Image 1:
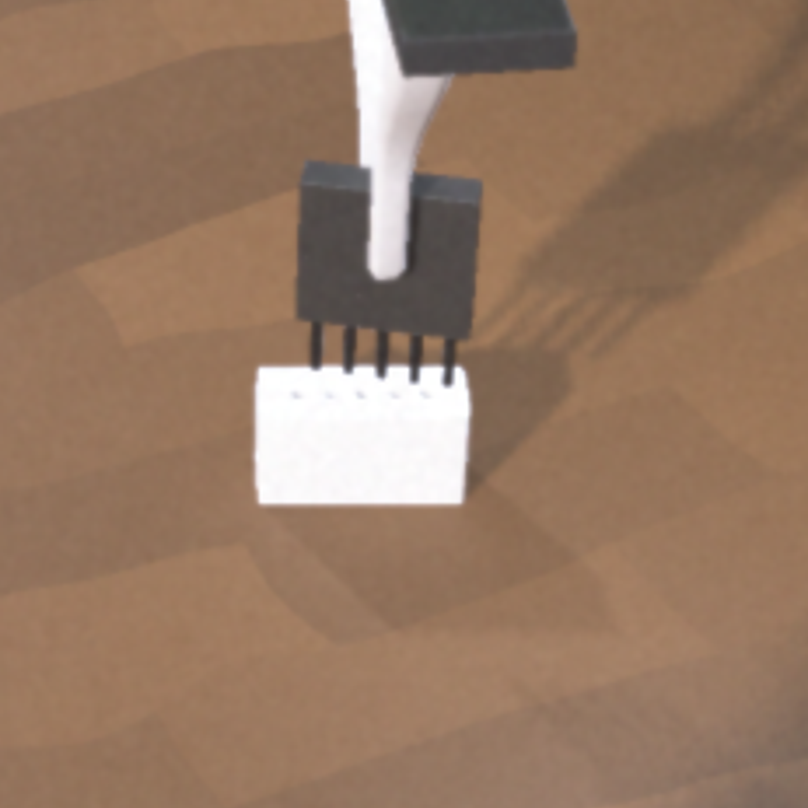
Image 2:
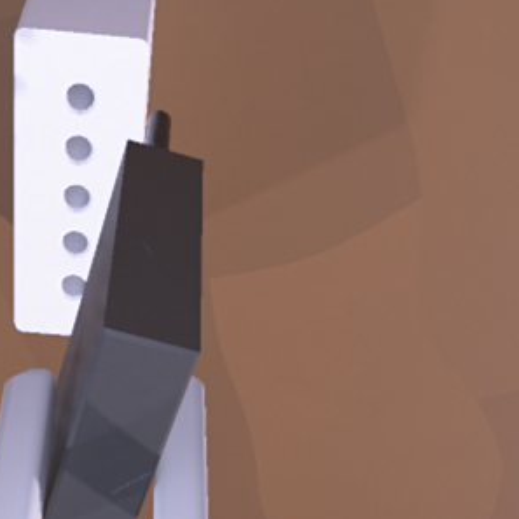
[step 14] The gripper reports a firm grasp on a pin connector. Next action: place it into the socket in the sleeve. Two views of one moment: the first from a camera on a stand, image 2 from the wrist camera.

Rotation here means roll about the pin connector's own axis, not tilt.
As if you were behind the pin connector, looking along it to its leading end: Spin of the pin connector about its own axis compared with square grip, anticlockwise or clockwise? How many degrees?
clockwise, 17°
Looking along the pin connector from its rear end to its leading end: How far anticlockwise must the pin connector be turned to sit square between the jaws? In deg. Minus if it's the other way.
+17
